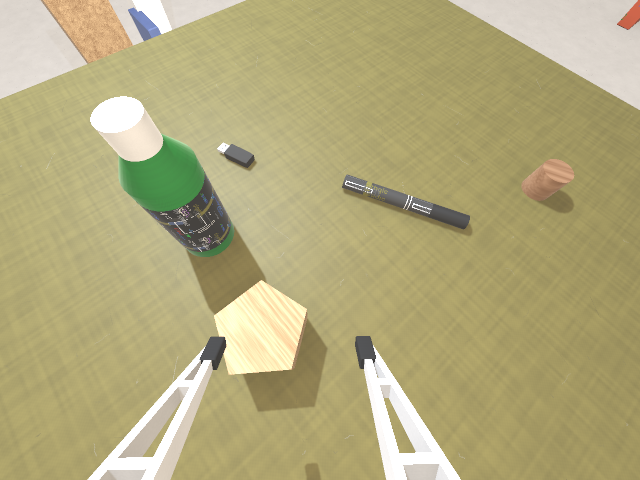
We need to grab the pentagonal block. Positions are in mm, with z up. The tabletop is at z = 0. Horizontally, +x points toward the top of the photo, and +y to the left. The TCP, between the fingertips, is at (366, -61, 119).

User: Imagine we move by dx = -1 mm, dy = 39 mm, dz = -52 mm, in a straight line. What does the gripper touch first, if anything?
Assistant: Nothing

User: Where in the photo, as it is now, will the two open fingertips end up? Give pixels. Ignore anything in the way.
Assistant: (188, 349) and (287, 349)

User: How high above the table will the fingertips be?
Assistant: 67 mm

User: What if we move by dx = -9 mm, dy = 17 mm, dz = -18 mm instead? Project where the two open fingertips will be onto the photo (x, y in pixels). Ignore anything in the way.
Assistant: (202, 362) and (321, 361)

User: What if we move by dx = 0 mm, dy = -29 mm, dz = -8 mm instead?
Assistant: (284, 342) and (405, 342)

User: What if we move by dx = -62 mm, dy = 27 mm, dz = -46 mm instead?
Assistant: (184, 465) and (301, 463)

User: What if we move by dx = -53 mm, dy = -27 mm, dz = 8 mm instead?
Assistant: (270, 477) and (429, 474)

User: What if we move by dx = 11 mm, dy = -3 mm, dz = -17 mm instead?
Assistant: (242, 323) and (355, 323)

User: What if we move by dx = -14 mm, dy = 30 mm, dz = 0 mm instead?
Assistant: (161, 371) and (296, 370)

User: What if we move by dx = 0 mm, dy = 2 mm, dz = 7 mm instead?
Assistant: (217, 340) and (352, 339)

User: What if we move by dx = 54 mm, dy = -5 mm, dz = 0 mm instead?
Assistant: (247, 244) and (359, 244)
